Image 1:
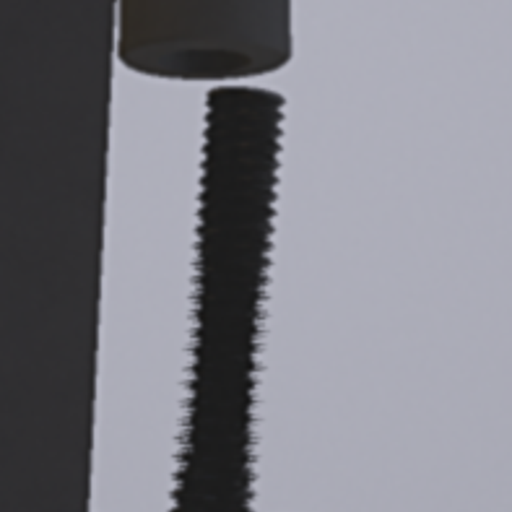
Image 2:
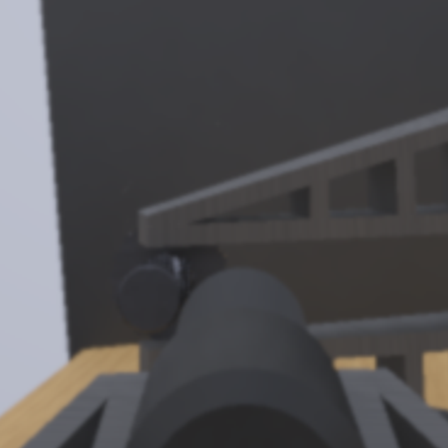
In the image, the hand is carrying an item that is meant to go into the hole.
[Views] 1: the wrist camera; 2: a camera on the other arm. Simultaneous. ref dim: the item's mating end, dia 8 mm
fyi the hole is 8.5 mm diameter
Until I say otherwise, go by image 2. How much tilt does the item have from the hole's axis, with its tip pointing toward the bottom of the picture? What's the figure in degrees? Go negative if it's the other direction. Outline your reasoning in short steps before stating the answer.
Tip at (149, 299)
50 mm back along its center line: (170, 277)
If it were straight, that would be at (172, 245)
The difference has a component of 31.9 px toward the bottom of the picture
At about 6.41 px/mm, that's 31.9 / 6.41 = 5.0 mm
Its tail end leans asin(5.0 / 50) = 6° that way, so its tip points toward the top of the picture
=> -6
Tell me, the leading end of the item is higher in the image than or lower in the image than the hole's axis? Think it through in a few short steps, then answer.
Tip at (149, 299), hole at (242, 335)
Gap along the axis ≈ 0.5 mm
Pushed straight in, it lands at (148, 299)
Its miss has a component of 35.1 px toward the top of the picture
Scale that way ≈ 8.85 px/mm
Offset = 35.1 / 8.85 = 4.0 mm
=> Higher
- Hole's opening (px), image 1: (204, 61)
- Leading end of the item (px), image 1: (246, 94)
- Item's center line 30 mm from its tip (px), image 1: (218, 424)
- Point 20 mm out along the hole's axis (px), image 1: (206, 296)
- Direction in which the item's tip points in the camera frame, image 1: [0.11, -0.95, 0.31]
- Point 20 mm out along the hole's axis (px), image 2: (241, 304)
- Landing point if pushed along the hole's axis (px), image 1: (245, 89)
